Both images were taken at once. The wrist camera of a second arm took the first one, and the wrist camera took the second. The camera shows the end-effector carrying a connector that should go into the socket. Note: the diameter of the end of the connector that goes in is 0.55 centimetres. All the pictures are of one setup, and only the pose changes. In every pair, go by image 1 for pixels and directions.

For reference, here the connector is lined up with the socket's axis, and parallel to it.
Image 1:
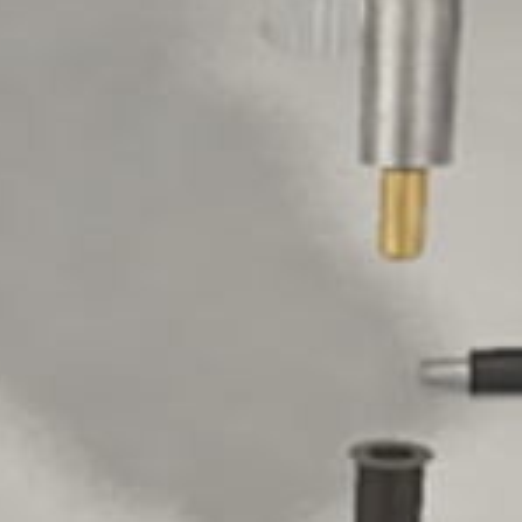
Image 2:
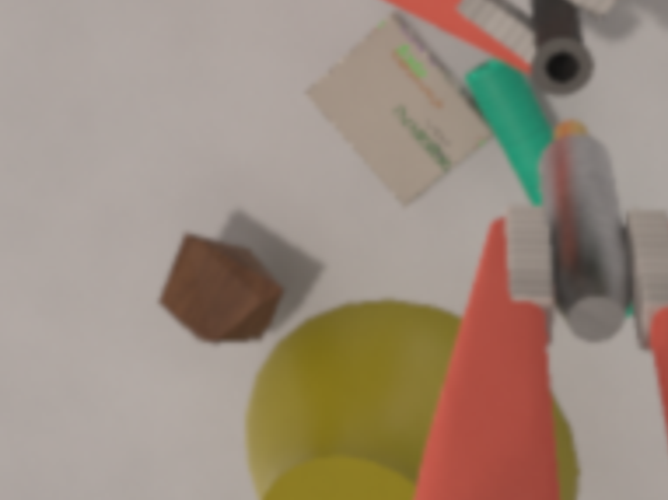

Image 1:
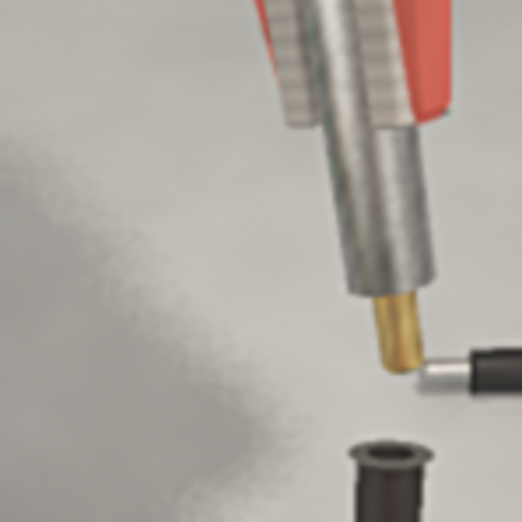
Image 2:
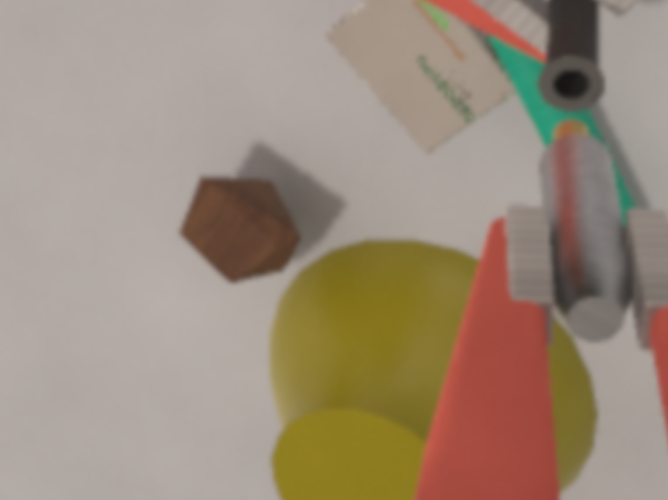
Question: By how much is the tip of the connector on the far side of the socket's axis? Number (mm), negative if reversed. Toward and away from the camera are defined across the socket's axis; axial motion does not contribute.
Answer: +1.3
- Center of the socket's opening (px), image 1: (390, 453)
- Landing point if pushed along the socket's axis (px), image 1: (399, 450)
